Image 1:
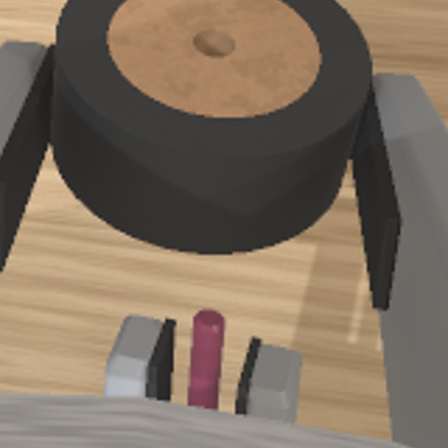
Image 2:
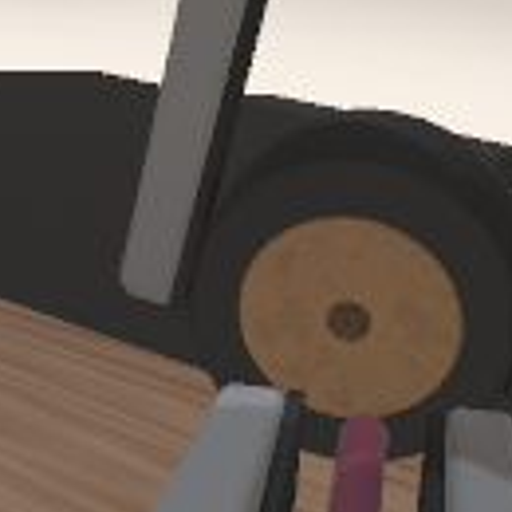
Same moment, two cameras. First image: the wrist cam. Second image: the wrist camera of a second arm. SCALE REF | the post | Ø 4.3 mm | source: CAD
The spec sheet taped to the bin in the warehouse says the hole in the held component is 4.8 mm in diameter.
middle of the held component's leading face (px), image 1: [197, 143]
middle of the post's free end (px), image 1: [209, 317]
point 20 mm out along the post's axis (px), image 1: [219, 197]
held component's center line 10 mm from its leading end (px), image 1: [207, 82]
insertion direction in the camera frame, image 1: [-0.04, 0.86, 0.50]
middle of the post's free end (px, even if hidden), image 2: [364, 432]
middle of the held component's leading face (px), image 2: [348, 321]
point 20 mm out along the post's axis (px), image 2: [374, 353]
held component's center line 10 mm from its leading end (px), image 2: [363, 280]
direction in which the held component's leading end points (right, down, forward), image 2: [-0.22, 0.47, -0.85]
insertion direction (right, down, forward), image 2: [-0.11, 0.36, -0.93]
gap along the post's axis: 27.7 mm
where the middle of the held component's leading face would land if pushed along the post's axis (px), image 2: [330, 425]
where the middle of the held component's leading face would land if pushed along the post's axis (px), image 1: [186, 314]

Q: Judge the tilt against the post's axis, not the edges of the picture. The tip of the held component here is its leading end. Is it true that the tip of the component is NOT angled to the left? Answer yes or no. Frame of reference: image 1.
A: no

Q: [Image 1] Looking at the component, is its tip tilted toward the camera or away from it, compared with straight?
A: away

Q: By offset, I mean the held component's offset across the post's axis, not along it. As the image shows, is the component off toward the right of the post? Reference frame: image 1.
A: No

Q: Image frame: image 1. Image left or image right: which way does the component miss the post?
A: Image left

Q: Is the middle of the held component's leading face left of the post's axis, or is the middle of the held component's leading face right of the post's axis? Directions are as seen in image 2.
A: left

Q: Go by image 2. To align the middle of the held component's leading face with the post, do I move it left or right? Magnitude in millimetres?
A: 3.1 mm right
